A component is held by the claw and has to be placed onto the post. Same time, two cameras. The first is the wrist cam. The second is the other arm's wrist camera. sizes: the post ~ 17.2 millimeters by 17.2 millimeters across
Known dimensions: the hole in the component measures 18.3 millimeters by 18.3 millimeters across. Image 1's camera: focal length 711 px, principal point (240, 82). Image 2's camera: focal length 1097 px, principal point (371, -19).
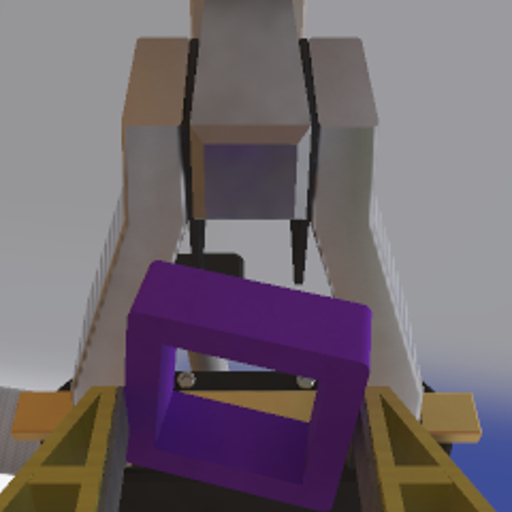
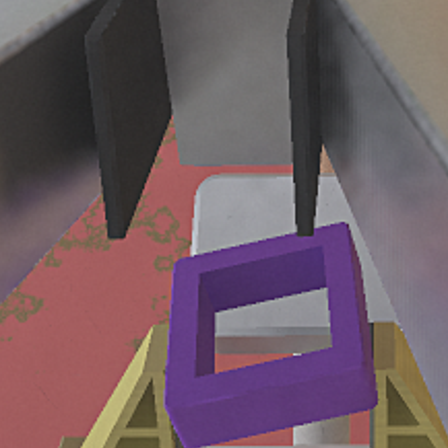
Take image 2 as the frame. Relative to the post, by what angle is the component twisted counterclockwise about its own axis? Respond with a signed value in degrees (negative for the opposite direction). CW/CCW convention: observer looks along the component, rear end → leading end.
-6
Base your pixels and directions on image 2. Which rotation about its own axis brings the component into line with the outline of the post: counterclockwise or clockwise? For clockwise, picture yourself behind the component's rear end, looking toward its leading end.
counterclockwise
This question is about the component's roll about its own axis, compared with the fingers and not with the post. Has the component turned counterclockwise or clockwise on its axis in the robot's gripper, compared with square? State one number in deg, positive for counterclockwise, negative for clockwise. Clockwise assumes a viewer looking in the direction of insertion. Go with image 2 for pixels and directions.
-6
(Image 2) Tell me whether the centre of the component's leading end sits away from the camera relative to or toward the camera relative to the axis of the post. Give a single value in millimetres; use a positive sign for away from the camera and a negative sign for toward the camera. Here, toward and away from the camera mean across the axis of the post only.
-11
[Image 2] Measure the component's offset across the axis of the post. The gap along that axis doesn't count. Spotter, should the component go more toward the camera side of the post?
No
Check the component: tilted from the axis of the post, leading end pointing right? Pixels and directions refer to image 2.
no
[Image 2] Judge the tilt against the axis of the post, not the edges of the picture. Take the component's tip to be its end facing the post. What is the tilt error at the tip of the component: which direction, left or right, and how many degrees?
Left, 11°
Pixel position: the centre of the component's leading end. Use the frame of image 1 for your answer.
(247, 358)
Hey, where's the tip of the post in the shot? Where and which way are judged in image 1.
(250, 182)
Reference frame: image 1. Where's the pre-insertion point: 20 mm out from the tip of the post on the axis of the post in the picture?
(251, 284)
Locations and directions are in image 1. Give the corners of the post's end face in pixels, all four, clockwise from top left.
(203, 144), (297, 144), (294, 218), (205, 217)
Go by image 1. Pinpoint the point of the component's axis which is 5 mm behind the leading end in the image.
(240, 391)
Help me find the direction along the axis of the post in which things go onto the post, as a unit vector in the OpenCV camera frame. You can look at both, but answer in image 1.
[0.00, -0.49, 0.87]
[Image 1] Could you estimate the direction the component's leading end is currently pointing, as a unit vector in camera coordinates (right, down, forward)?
[0.19, -0.46, 0.87]
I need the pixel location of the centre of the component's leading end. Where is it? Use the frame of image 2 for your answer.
(262, 308)
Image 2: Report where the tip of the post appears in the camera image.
(254, 133)
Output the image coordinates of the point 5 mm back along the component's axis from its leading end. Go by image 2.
(271, 332)
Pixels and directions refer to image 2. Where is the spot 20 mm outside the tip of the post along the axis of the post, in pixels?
(264, 241)
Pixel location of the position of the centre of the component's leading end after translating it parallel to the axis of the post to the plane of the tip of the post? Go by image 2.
(249, 187)
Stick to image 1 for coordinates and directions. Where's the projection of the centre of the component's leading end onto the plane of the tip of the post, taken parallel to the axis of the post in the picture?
(247, 239)
